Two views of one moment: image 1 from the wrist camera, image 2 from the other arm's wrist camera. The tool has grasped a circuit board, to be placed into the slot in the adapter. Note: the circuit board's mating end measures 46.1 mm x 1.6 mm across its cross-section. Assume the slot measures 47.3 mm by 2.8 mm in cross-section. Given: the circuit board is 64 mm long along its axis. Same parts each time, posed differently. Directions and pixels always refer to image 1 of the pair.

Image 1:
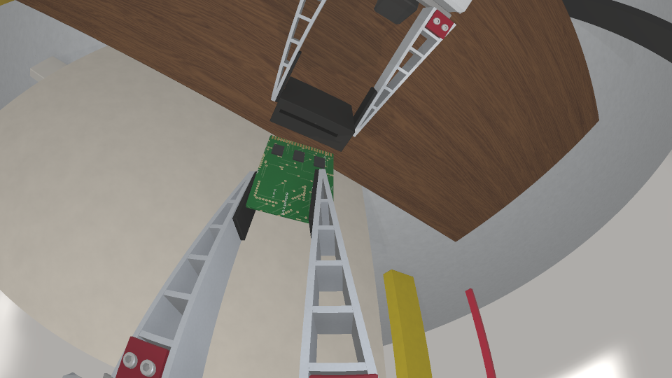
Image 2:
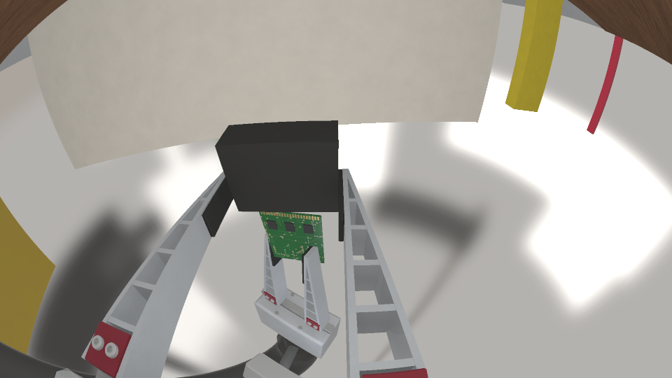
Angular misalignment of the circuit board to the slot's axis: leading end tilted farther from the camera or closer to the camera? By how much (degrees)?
0 degrees

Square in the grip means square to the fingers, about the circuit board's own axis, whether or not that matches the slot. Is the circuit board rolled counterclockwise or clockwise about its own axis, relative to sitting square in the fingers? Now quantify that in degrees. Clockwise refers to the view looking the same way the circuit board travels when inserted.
23 degrees clockwise
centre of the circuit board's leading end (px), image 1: (302, 145)
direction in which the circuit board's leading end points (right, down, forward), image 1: [0.00, -0.70, 0.71]

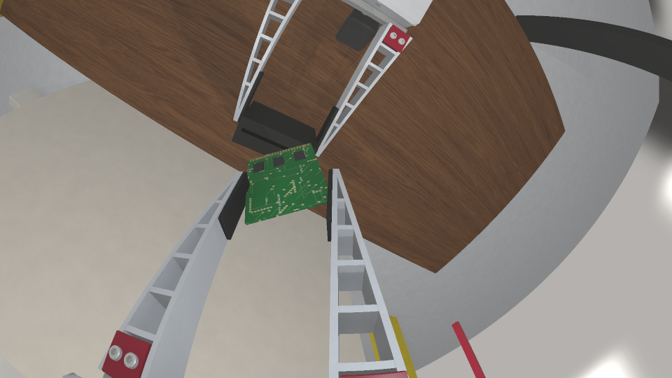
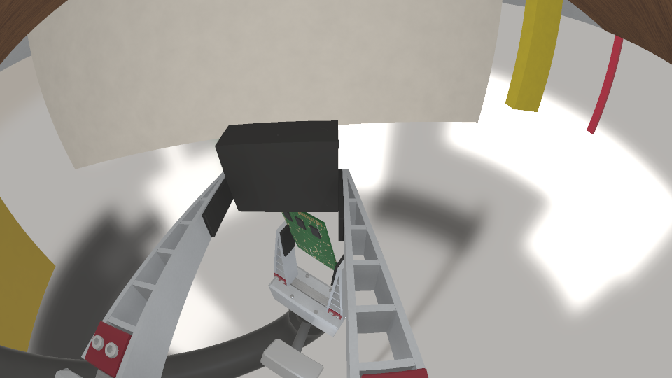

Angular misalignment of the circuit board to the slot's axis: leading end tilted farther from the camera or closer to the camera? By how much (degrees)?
2 degrees closer

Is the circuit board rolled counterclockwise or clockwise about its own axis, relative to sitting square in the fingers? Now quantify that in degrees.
7 degrees counterclockwise
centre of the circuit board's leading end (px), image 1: (279, 151)
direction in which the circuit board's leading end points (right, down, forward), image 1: [-0.25, -0.59, 0.77]

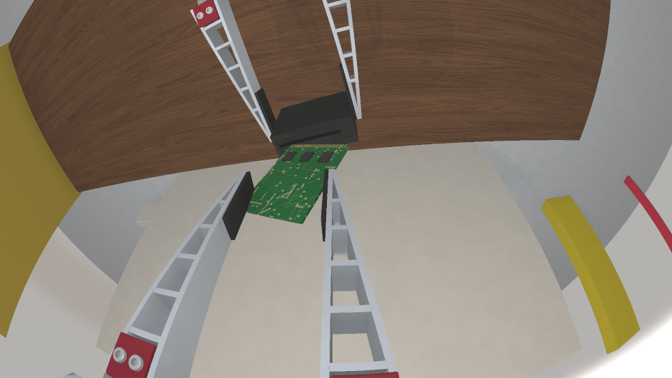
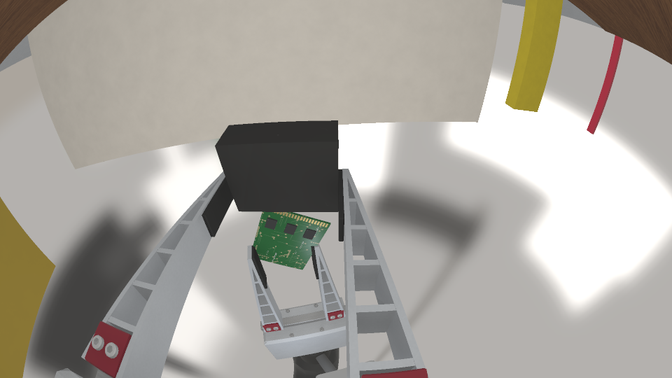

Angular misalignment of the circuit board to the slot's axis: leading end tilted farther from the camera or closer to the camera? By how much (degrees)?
7 degrees closer

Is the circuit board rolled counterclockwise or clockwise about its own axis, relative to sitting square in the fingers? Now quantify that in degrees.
15 degrees counterclockwise
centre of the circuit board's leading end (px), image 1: (318, 145)
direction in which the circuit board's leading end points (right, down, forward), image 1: [0.39, -0.68, 0.62]

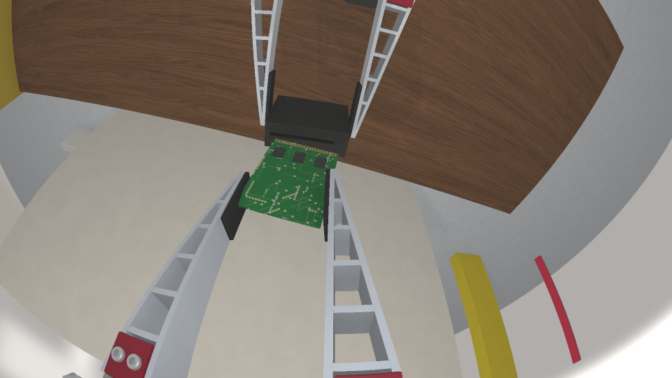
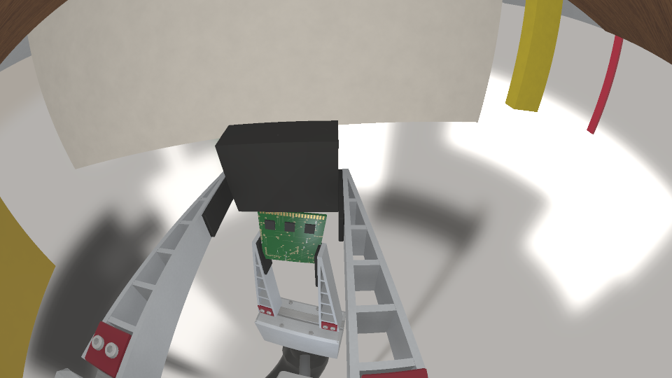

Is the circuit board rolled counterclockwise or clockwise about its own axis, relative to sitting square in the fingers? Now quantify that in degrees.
13 degrees clockwise
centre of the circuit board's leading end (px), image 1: (306, 146)
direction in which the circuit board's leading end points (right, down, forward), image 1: [0.15, -0.67, 0.73]

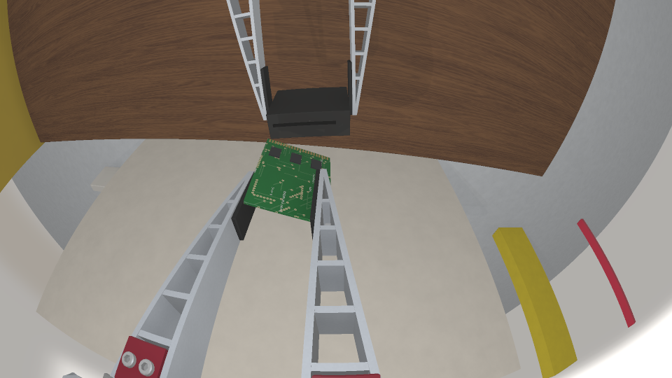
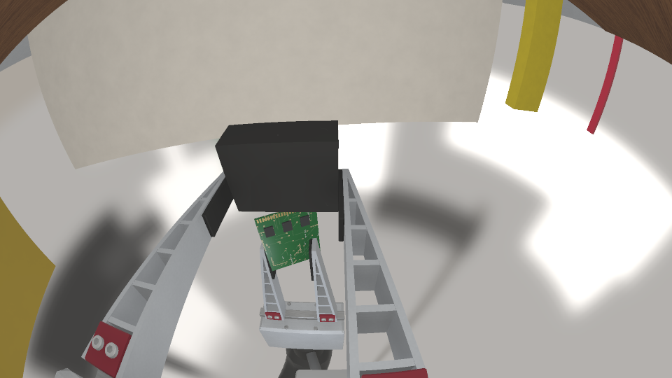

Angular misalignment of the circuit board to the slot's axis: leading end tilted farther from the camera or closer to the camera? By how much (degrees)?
5 degrees farther

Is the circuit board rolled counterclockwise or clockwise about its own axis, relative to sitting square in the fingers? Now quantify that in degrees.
24 degrees clockwise
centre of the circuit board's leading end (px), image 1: (299, 148)
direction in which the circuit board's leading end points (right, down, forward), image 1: [-0.03, -0.64, 0.77]

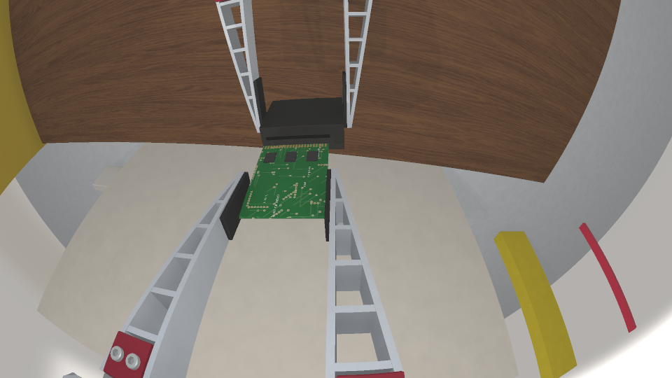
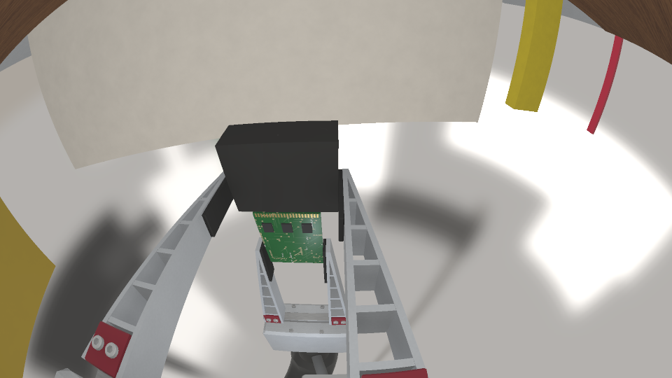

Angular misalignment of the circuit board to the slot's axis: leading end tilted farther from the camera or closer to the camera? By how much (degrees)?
0 degrees

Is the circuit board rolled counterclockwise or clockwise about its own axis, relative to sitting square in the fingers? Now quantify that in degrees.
0 degrees
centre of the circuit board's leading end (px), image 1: (295, 145)
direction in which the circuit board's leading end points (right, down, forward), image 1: [0.00, -0.70, 0.71]
